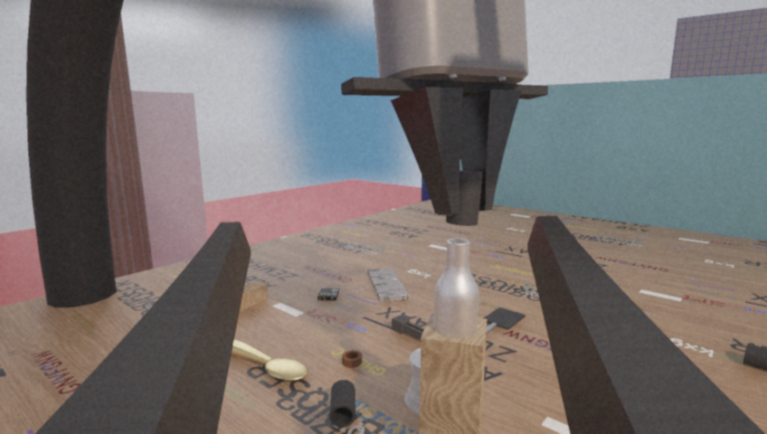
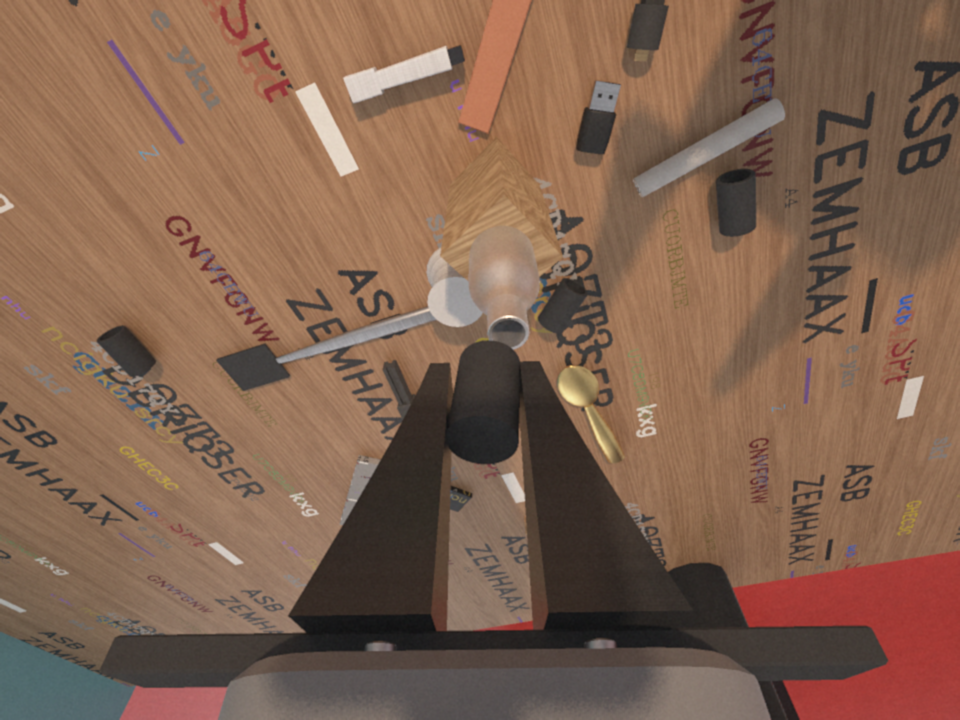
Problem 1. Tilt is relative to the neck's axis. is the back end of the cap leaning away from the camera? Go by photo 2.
yes
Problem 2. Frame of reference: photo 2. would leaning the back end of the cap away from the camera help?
no
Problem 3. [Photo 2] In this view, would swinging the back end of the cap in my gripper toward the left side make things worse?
Yes
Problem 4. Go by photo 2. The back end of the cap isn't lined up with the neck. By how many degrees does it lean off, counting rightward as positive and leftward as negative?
-5°
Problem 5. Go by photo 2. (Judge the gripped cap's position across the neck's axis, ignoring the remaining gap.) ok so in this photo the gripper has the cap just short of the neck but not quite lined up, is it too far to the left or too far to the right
too far to the left
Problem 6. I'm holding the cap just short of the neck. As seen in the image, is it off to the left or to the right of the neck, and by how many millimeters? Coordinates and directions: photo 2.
To the left, 6 mm
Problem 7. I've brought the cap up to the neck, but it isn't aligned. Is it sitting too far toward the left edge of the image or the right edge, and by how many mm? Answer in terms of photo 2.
The left edge, 6 mm
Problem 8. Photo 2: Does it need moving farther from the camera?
No.
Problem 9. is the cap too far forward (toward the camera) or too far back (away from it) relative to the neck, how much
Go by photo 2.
too far back, 4 mm
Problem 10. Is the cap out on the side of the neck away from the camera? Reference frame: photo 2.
Yes
